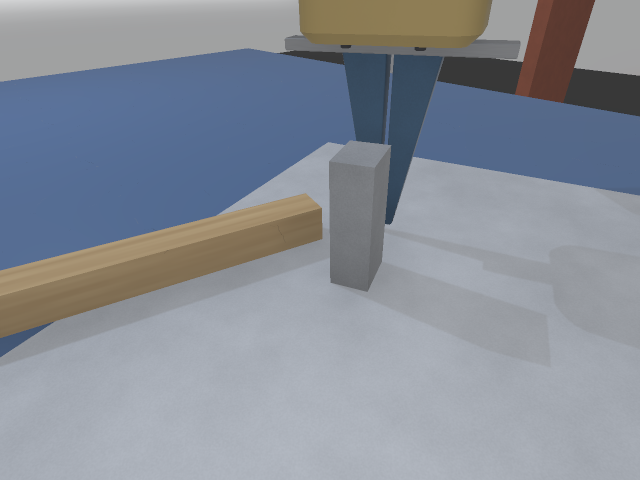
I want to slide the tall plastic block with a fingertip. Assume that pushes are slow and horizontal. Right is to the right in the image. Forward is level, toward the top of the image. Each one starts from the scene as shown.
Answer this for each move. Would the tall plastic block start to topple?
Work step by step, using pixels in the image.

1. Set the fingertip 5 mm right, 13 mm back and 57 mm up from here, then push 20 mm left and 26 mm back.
Center of mass: (358, 218)
Path: (400, 142) to (366, 162)
The push is 62 mm up, and the edge of the base is 15 mm past the center of mass.
Tipping takes table friction over about 0.2, and most tables have more.
Answer: Yes.

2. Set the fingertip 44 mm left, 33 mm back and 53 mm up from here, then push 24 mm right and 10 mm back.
Center of mass: (358, 218)
Path: (306, 165) to (357, 172)
The push is 58 mm up, and the edge of the base is 10 mm past the center of mass.
Tipping takes table friction over about 0.2, and most tables have more.
Answer: Yes.
